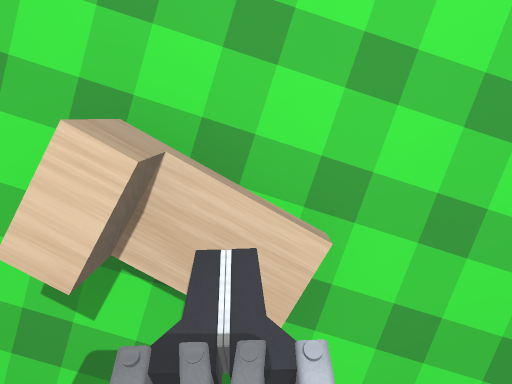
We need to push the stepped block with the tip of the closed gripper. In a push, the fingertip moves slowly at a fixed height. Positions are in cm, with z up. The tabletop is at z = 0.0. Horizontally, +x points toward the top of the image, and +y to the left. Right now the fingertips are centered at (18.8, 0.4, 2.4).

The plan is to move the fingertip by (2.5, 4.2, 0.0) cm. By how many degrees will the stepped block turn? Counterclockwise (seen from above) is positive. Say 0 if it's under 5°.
0

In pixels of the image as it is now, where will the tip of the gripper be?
(86, 184)

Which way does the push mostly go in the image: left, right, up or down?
left

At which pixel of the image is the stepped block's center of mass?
(159, 218)

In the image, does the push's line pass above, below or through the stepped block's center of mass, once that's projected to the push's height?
Through it
